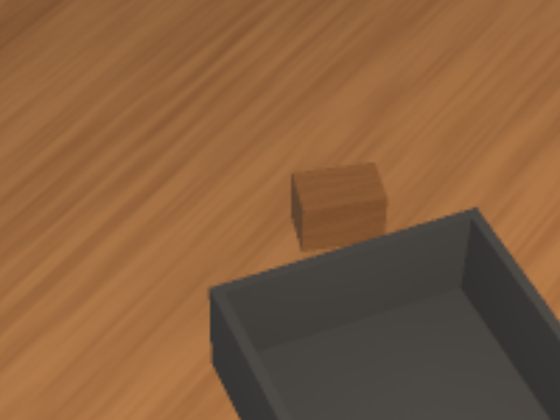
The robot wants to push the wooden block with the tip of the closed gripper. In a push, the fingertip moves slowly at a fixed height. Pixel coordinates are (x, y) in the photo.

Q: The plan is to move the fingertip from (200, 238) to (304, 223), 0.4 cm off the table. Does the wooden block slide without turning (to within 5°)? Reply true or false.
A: true
